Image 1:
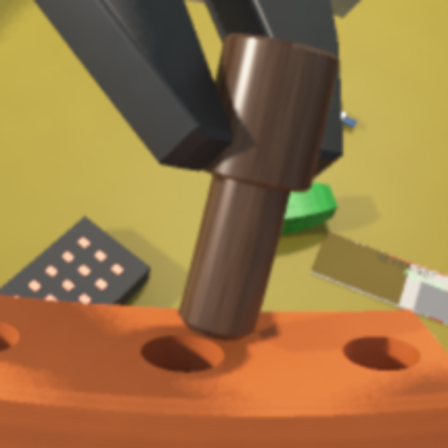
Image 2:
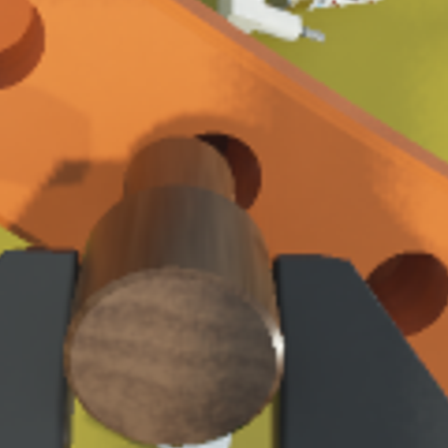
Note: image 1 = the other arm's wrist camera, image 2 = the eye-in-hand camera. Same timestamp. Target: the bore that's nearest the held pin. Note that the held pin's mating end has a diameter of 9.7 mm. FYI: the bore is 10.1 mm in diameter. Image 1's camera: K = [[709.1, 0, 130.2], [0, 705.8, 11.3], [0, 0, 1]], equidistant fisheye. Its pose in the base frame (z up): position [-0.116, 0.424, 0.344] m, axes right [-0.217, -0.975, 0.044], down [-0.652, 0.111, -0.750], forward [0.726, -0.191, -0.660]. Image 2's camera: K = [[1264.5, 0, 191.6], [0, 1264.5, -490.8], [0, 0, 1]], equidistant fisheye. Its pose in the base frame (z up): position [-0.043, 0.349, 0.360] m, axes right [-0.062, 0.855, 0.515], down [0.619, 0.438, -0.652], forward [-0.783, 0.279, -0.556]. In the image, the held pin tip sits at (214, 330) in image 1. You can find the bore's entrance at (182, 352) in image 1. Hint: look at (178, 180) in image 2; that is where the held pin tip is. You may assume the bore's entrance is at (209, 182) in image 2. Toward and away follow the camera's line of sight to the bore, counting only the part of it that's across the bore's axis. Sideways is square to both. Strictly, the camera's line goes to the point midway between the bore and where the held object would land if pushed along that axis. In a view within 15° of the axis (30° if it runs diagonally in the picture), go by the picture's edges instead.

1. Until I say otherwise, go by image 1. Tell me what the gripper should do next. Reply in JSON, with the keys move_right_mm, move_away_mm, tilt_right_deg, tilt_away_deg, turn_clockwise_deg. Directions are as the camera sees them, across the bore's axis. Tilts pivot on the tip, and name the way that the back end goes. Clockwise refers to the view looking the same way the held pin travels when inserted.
{"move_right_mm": -3.6, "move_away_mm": -1.2, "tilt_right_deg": -9, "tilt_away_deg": -8, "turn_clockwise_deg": 0}
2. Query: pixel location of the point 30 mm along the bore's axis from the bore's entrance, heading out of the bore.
(199, 112)
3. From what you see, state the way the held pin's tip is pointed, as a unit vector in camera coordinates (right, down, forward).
[-0.22, 0.97, -0.11]
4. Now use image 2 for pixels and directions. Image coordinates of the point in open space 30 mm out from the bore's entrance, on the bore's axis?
(304, 318)
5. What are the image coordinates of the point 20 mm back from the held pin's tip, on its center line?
(176, 269)
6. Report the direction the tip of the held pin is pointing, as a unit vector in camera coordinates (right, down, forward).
[0.00, 0.17, 0.99]
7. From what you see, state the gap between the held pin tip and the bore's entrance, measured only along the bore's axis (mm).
2.9
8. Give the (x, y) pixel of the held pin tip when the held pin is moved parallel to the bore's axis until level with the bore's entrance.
(172, 170)
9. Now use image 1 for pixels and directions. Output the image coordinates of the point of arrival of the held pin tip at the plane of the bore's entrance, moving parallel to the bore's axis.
(212, 350)
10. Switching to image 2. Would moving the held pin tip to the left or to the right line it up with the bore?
right
